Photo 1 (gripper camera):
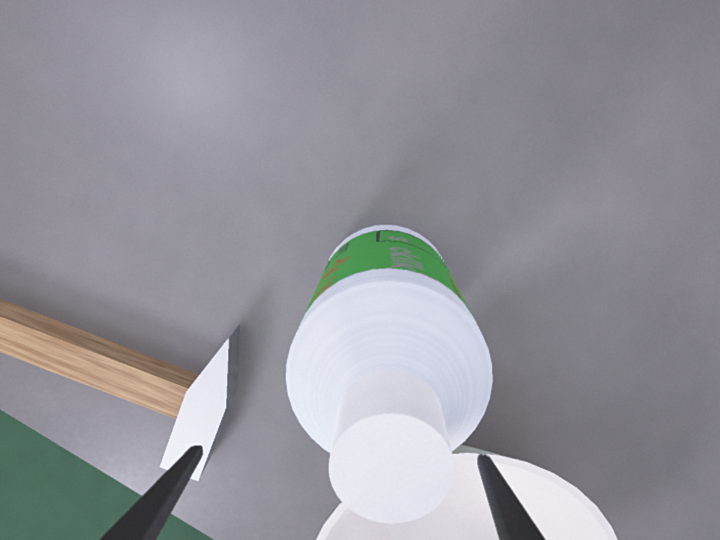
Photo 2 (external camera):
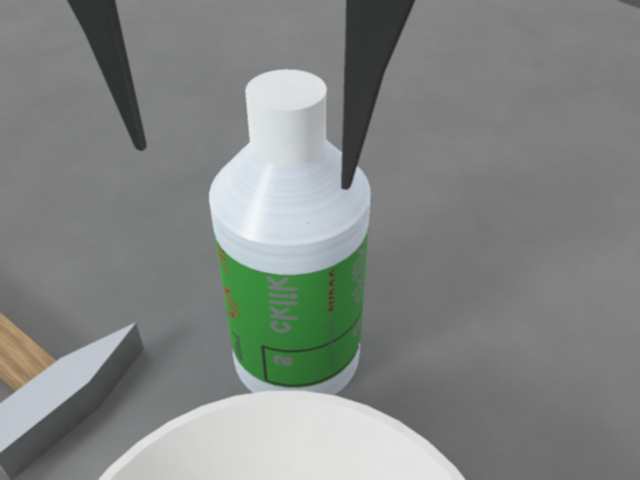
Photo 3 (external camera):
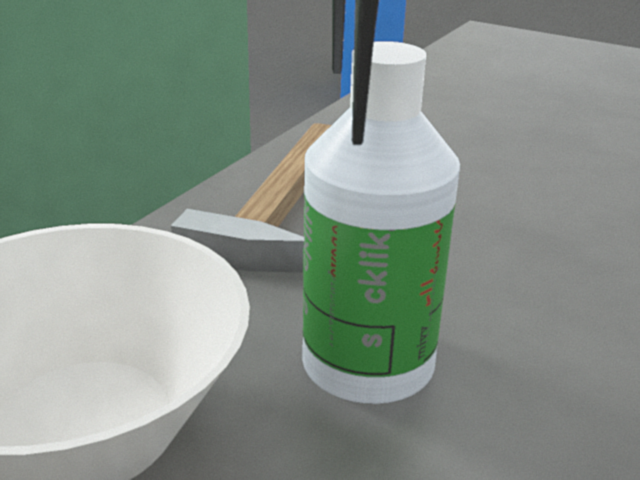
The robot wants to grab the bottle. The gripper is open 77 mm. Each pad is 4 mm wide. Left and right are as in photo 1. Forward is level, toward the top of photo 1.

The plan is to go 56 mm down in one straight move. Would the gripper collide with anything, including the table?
Yes.
